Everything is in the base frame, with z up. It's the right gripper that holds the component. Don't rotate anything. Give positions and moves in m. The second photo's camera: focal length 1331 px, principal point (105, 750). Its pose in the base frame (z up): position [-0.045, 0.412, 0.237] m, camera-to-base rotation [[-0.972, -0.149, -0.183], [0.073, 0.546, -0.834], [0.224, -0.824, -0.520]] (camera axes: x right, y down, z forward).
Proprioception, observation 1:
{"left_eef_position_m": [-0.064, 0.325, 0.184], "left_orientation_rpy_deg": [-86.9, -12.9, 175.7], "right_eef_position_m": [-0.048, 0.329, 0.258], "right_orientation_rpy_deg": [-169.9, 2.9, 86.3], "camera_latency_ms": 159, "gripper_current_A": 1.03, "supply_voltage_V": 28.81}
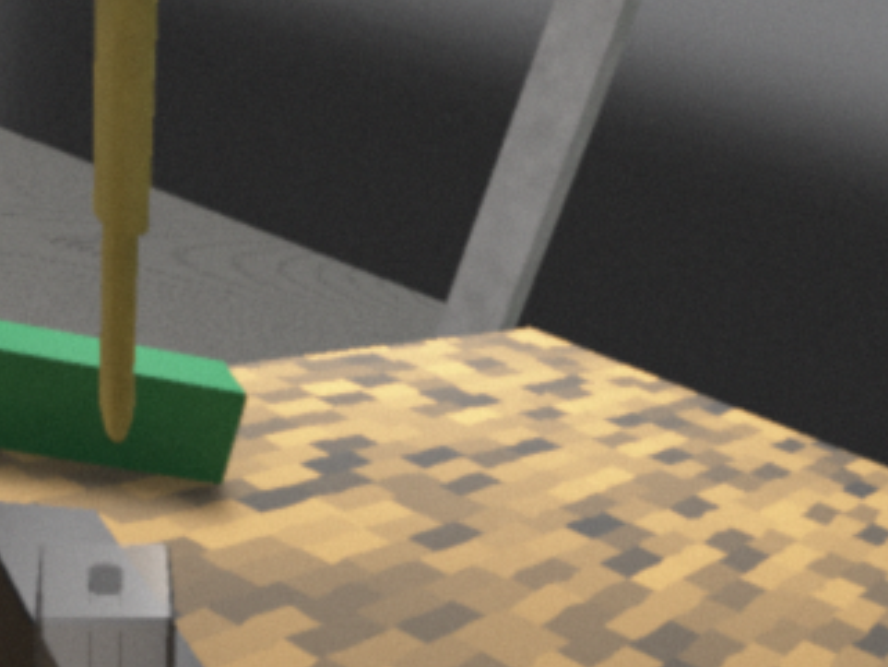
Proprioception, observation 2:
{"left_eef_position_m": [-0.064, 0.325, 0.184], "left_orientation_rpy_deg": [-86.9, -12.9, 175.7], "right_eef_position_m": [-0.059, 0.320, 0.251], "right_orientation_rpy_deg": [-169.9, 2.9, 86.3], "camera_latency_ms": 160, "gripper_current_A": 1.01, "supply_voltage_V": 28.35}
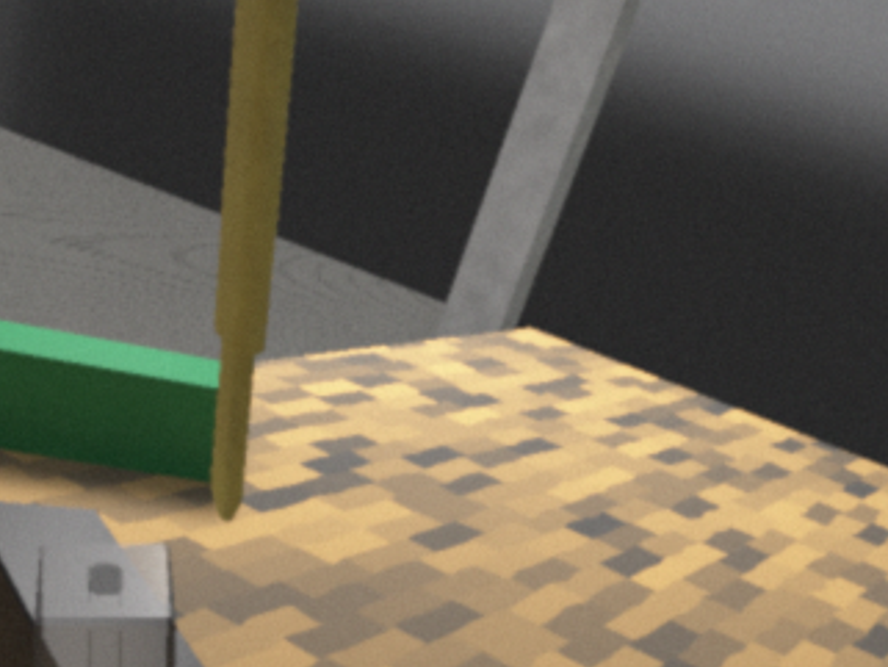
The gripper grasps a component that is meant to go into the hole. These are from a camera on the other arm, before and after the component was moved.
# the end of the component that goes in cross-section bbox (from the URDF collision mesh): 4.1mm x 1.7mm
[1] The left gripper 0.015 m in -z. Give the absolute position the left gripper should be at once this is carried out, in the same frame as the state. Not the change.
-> [-0.064, 0.325, 0.169]

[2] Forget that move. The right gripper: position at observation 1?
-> [-0.048, 0.329, 0.258]
